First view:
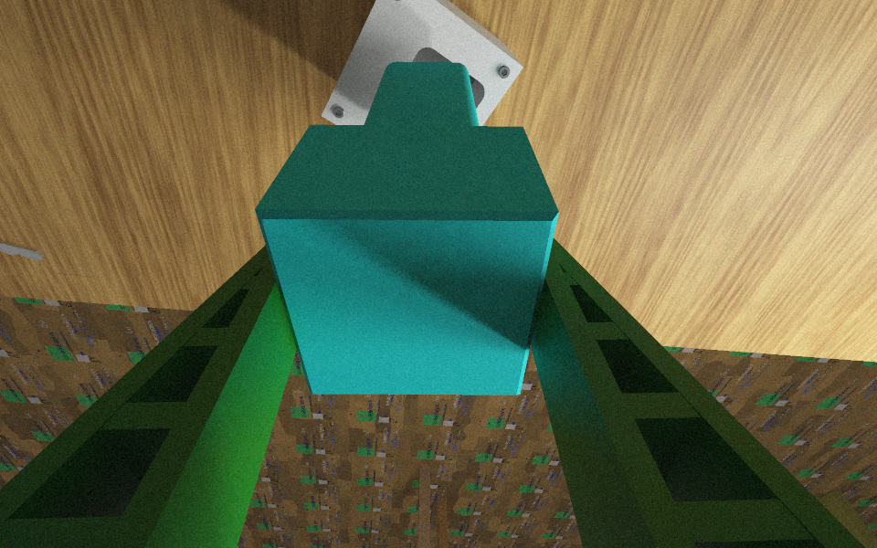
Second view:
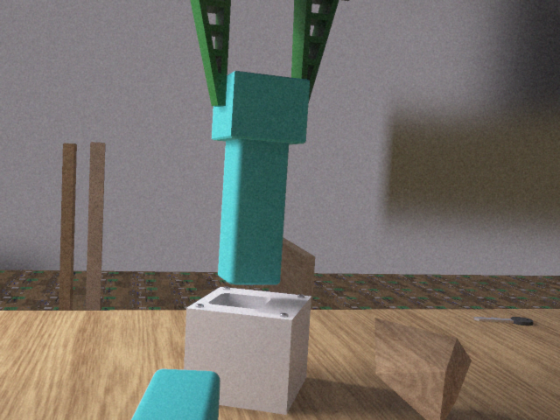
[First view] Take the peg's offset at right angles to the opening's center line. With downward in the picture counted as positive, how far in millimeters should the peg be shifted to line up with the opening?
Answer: +2.0 mm

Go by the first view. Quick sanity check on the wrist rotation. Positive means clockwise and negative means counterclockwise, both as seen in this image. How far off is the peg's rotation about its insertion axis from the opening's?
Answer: -32°

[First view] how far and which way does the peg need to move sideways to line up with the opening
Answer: 3.6 mm right

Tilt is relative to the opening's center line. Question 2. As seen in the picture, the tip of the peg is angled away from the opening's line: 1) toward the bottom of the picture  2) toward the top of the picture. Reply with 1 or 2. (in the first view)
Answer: 2

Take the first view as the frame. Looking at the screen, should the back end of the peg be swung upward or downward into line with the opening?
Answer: upward
